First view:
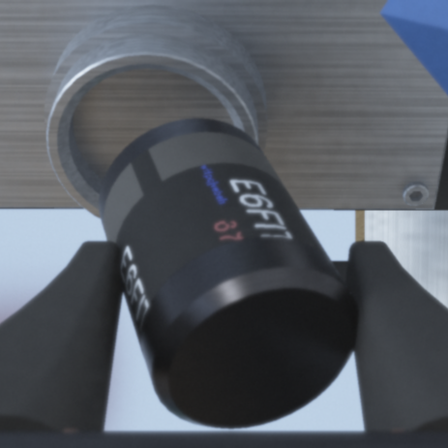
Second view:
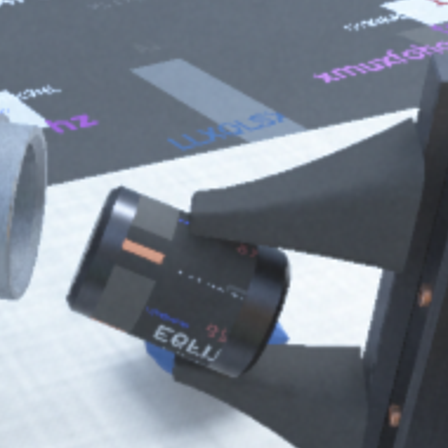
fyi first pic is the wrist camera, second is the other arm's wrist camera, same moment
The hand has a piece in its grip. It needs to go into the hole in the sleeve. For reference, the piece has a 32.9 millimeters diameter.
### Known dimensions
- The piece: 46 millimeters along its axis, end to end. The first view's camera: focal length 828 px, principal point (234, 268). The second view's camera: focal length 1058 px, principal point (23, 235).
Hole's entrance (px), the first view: (152, 151)
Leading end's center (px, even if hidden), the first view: (183, 190)
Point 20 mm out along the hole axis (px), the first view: (143, 209)
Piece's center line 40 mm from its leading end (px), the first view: (249, 333)
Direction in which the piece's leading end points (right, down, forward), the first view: [-0.30, -0.62, 0.73]
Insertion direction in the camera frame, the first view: [0.01, -0.64, 0.77]
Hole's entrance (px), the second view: (29, 213)
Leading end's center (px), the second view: (87, 244)
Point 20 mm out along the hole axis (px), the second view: (110, 223)
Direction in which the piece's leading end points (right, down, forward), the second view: [-0.92, -0.38, 0.03]
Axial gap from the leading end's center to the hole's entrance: 14.6 mm
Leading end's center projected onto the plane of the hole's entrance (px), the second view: (29, 237)
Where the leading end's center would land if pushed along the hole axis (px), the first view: (187, 149)

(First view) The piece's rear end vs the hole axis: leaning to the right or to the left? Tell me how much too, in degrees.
Right, 18°

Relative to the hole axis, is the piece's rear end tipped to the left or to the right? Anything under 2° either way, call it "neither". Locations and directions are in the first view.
Right

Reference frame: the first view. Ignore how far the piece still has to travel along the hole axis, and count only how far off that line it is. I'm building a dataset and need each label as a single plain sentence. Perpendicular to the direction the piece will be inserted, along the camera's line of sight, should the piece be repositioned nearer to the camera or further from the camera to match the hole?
It should be repositioned further from the camera.

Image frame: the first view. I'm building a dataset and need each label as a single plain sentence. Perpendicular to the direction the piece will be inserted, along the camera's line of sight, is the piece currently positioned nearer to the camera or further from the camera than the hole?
It is positioned nearer to the camera.
